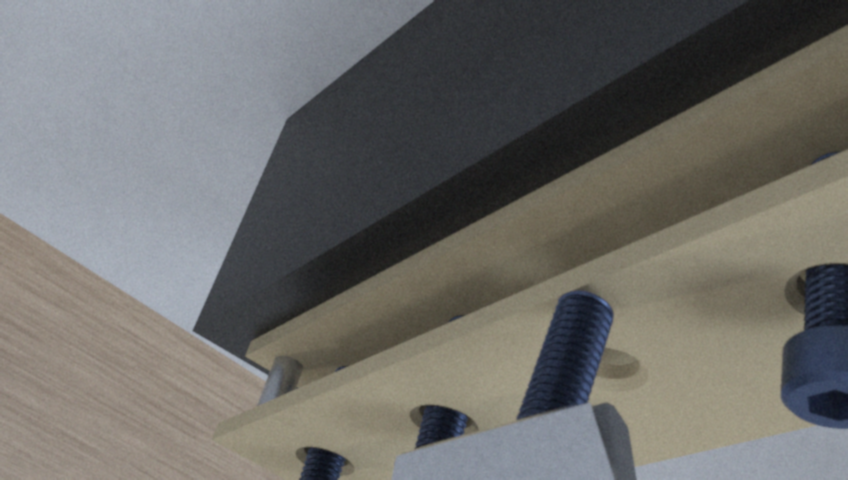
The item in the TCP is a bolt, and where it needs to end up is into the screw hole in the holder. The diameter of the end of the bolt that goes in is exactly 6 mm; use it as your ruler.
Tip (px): [586, 308]
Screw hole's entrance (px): [605, 369]
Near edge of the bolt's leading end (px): [589, 290]
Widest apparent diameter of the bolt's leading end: 58 px
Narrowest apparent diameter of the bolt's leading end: 34 px
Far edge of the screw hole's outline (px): [602, 385]
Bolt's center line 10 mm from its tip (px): [560, 387]
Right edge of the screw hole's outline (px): [638, 376]
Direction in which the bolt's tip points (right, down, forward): [0.35, -0.72, 0.60]
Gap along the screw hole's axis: 1.4 mm
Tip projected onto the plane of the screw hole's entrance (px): [588, 297]
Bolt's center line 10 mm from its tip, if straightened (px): [570, 393]
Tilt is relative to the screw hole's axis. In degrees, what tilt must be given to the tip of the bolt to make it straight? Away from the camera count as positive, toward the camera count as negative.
-4°
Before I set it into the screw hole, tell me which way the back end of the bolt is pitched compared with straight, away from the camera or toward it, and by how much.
Toward the camera by 4°
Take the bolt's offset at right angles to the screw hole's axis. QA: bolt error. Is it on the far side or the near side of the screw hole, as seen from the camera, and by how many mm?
Near side, 13.7 mm
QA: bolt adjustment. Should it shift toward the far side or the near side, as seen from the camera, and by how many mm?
Far side, 13.7 mm
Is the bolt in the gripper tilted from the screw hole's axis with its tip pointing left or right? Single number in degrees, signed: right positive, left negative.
6
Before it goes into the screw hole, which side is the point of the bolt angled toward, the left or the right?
It's angled toward the right.
